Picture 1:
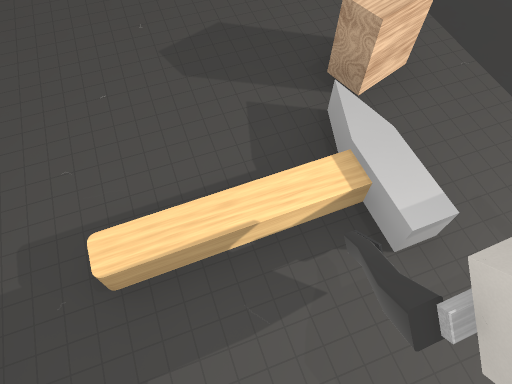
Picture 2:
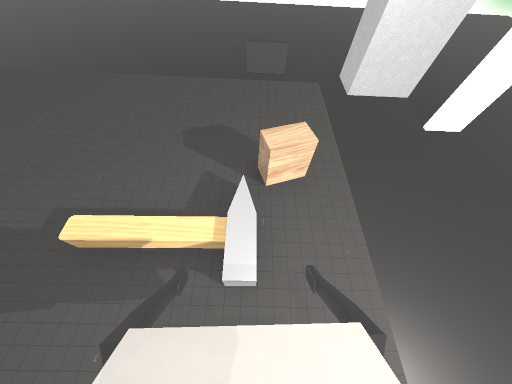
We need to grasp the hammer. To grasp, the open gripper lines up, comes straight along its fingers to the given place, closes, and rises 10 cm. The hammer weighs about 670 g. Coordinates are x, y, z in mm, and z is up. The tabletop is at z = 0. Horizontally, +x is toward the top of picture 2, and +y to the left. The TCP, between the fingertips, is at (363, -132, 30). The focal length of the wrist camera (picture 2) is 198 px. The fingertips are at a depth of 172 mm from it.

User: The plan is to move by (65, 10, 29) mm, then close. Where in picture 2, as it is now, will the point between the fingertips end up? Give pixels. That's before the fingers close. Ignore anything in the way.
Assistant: (238, 190)

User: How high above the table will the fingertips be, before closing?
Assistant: 59 mm

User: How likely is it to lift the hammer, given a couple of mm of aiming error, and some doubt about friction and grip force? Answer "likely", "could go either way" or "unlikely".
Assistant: unlikely

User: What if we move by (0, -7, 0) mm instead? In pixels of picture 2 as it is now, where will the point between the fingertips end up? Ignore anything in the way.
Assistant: (255, 271)

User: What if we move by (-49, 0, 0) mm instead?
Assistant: (245, 342)
